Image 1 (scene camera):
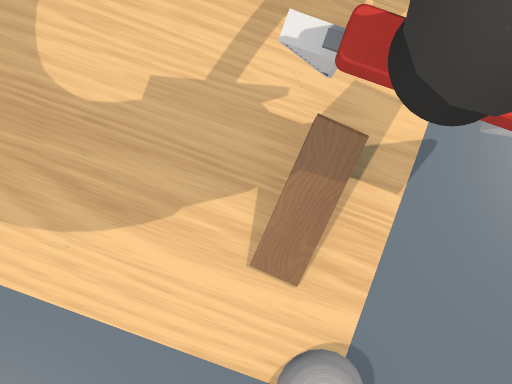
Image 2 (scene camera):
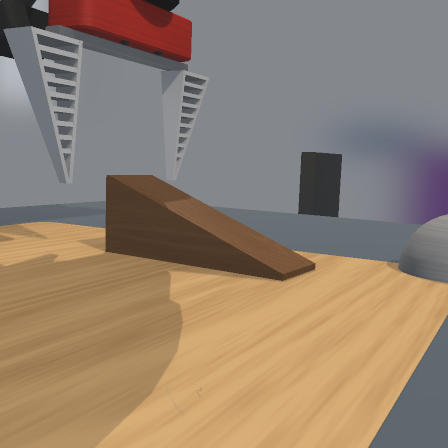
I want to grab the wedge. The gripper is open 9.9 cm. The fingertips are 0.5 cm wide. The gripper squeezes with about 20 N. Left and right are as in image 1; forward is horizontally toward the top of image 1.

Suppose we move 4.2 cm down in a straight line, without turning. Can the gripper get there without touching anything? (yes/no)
no
